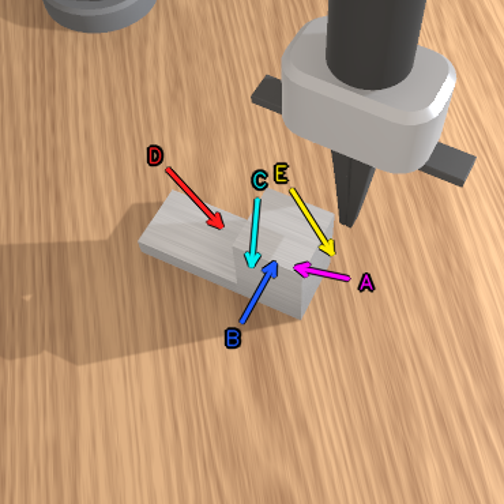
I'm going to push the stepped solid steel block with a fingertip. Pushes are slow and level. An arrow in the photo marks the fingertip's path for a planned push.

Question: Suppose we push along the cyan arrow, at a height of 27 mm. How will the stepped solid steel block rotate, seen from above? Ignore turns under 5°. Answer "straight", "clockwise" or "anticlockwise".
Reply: straight
